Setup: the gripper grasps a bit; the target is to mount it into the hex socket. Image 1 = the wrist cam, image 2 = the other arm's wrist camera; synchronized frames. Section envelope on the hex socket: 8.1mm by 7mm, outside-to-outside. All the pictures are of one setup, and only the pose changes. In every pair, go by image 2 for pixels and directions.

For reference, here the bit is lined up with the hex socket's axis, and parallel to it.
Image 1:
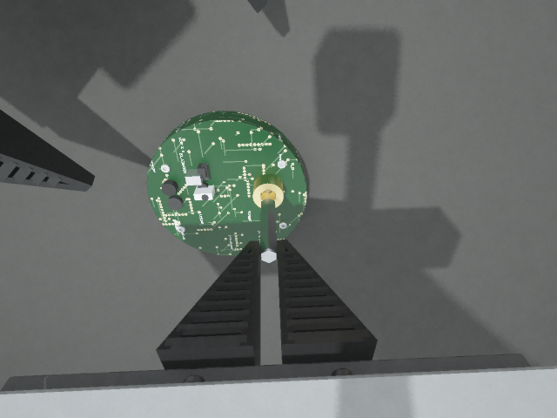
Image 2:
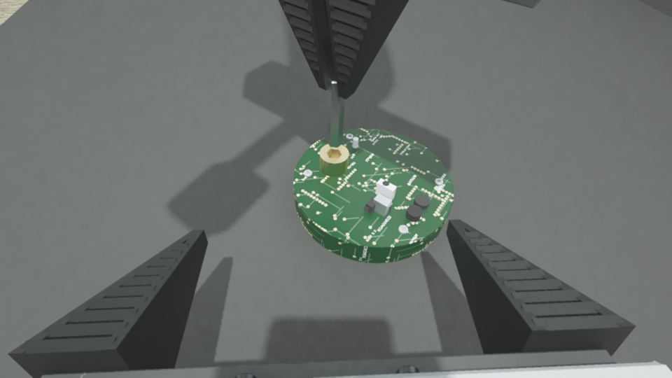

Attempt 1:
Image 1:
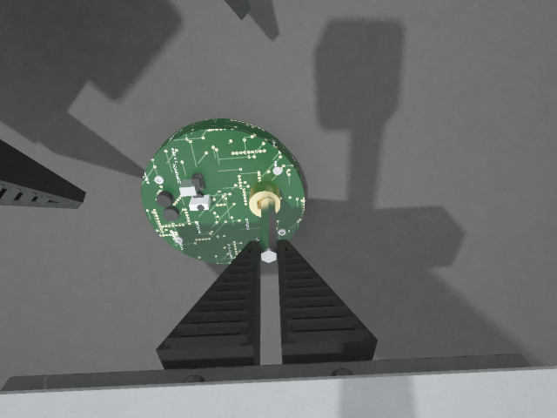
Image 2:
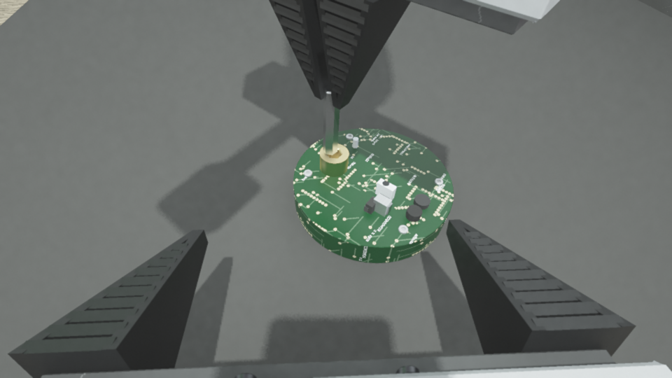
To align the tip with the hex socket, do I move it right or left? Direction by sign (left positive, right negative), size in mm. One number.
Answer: -2
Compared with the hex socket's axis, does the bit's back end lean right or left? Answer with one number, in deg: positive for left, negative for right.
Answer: 0
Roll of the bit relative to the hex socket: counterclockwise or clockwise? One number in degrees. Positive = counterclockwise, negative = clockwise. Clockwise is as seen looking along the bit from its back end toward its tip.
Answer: -4
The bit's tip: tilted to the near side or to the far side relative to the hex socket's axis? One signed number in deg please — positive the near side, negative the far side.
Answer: 0

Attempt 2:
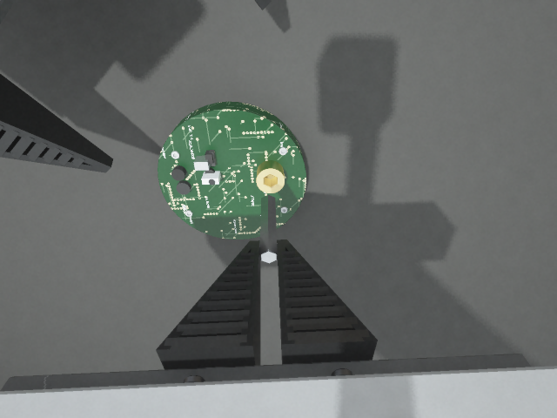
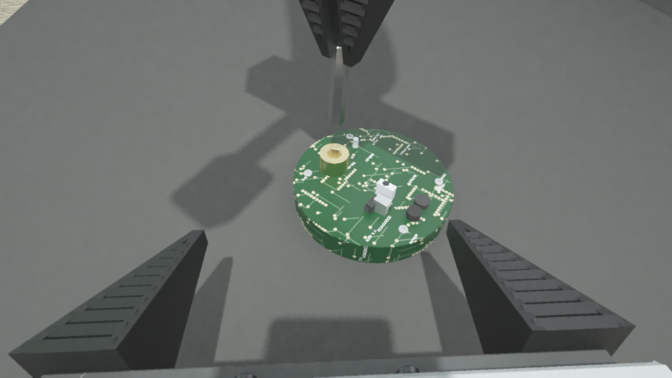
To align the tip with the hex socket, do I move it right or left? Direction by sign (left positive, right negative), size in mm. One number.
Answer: 0
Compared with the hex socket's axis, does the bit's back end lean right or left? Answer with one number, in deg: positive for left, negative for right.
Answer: -2
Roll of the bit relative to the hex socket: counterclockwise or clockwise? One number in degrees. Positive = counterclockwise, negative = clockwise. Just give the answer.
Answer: 0
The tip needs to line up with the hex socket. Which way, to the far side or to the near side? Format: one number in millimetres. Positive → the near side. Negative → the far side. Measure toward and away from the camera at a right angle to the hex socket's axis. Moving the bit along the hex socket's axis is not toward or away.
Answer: -2
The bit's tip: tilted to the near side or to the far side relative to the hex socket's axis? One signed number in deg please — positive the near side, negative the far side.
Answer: 3

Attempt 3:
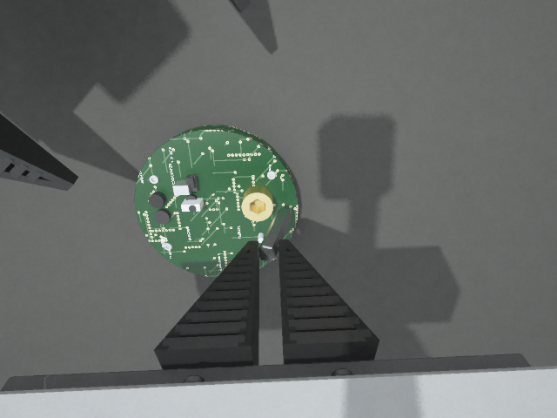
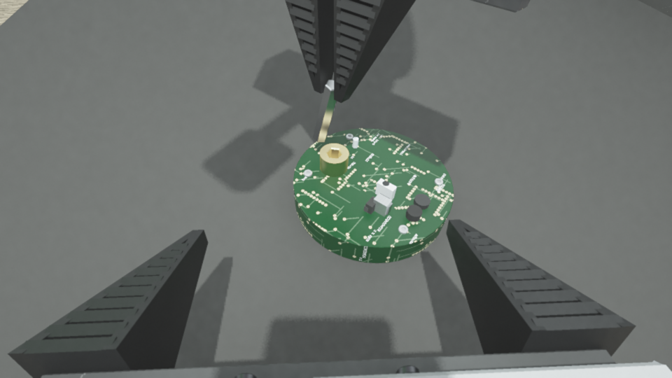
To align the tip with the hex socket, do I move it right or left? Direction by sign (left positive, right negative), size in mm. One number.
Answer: -8
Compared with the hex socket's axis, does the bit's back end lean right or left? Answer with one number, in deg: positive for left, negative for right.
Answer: -10
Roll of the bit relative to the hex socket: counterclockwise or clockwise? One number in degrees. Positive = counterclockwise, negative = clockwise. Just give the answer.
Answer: 22
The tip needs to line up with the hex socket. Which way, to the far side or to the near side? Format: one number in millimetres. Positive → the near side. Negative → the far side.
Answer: 11
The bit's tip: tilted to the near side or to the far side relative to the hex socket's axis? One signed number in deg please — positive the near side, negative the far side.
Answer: -8

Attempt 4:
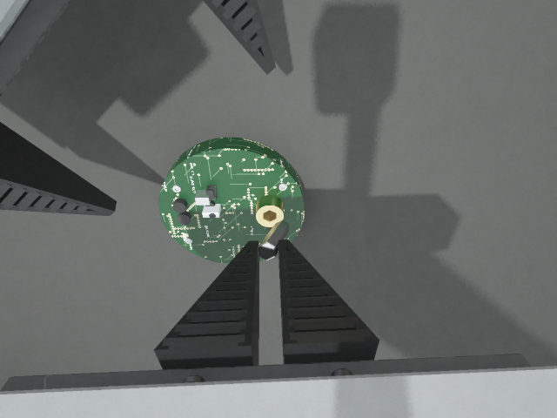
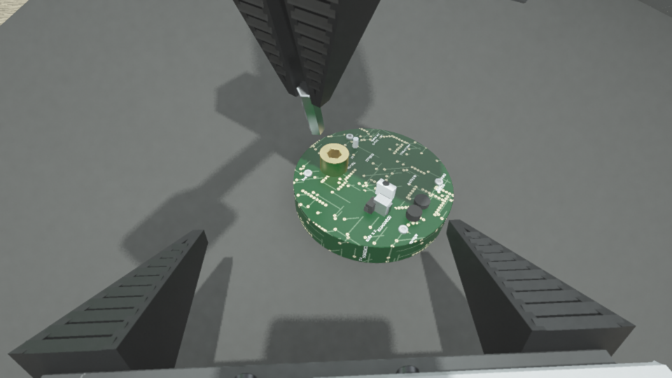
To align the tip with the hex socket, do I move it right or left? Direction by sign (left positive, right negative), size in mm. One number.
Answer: -9
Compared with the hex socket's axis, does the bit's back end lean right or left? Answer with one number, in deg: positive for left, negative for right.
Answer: 5
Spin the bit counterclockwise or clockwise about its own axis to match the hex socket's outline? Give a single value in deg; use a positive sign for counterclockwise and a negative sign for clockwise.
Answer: -1
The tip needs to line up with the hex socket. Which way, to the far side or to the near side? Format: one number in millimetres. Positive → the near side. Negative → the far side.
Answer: -1
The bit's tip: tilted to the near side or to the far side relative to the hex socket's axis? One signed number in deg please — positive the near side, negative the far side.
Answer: -27
